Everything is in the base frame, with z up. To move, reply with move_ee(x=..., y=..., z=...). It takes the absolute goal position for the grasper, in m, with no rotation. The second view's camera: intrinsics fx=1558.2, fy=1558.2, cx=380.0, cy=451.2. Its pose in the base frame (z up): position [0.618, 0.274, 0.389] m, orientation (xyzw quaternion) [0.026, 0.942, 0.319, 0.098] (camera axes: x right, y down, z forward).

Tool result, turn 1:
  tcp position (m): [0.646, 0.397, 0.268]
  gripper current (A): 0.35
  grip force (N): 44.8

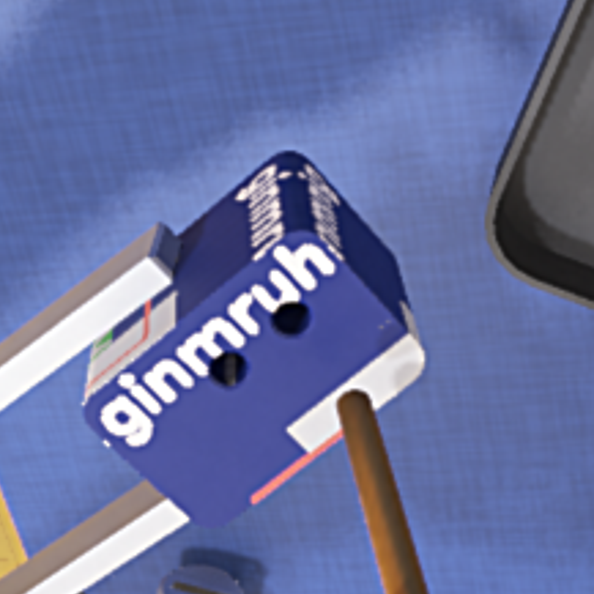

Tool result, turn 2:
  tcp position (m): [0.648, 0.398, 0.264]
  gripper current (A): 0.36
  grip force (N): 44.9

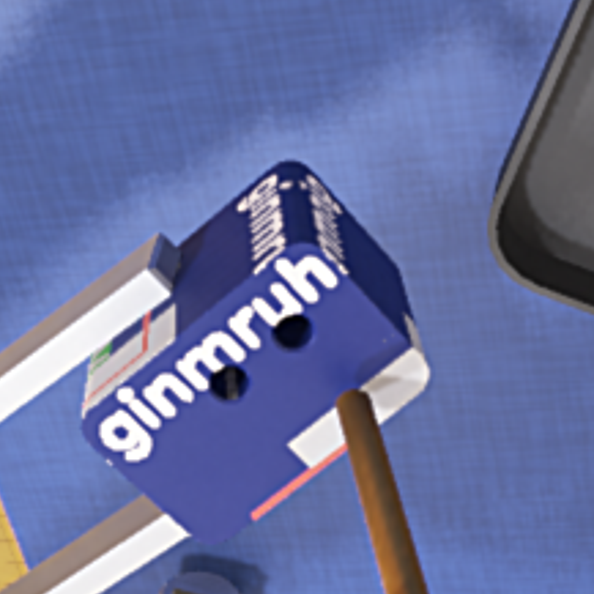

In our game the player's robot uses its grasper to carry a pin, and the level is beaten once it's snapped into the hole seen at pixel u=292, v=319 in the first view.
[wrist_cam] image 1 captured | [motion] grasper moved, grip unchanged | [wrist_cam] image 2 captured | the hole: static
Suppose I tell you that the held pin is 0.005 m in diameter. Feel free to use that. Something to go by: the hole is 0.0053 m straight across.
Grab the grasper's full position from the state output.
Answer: [0.648, 0.398, 0.264]
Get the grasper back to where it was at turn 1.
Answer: move_ee(x=0.646, y=0.397, z=0.268)
